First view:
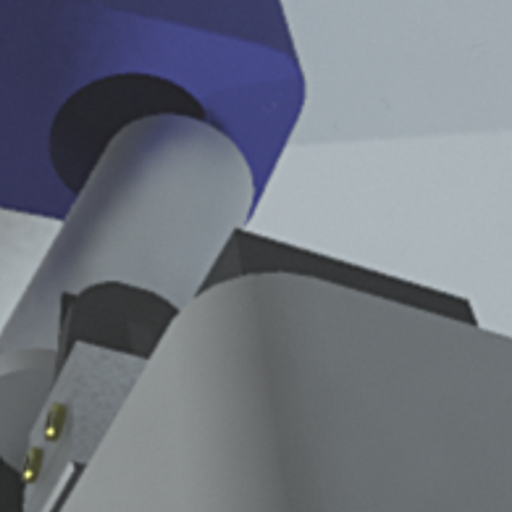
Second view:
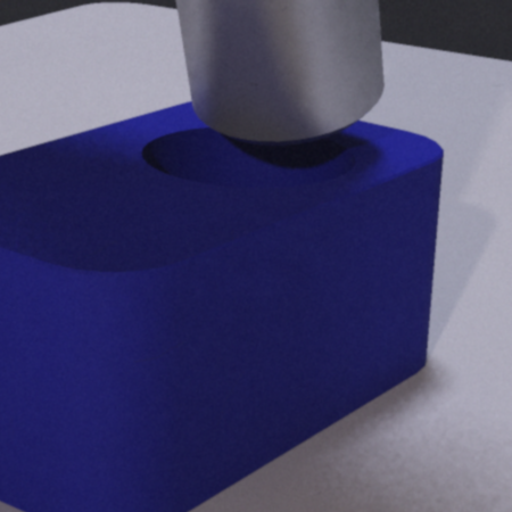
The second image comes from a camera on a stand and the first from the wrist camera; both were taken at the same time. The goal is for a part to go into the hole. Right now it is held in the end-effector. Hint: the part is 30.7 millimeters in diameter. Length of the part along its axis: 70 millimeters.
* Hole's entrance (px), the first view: [131, 146]
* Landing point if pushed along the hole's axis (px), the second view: [287, 143]
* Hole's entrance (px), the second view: [248, 155]
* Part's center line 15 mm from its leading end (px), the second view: [279, 16]
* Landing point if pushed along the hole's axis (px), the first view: [176, 158]
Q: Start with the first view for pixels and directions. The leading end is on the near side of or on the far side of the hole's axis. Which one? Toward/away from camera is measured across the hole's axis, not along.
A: Far side
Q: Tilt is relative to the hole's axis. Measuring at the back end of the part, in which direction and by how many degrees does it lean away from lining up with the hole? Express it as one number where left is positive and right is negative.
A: +17°
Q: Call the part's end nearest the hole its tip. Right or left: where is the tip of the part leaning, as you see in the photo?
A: right
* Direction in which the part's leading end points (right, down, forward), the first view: [0.28, -0.64, 0.72]
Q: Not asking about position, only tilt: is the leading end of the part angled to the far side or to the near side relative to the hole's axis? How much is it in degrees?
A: Far side, 4 deg
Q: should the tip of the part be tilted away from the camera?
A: no
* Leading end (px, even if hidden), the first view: [178, 178]
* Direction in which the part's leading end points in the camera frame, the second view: [0.10, 0.80, 0.59]
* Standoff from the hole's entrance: 7.0 mm
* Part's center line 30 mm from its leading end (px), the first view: [137, 270]
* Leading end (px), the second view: [289, 101]
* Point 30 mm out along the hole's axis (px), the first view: [135, 242]
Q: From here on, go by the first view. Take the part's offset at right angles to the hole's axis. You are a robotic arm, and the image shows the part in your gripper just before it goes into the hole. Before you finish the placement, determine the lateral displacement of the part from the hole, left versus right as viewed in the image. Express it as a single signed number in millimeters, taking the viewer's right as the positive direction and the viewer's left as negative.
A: +9.0 mm
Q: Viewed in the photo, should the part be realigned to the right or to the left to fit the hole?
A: Left
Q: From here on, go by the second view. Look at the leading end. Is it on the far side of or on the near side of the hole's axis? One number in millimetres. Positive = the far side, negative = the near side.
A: +7.6
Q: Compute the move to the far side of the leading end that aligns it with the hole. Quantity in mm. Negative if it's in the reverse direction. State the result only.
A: -7.6
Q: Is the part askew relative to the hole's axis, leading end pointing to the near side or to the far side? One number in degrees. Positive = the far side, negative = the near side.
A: +16
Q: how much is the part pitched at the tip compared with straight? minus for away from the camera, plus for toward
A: -16°
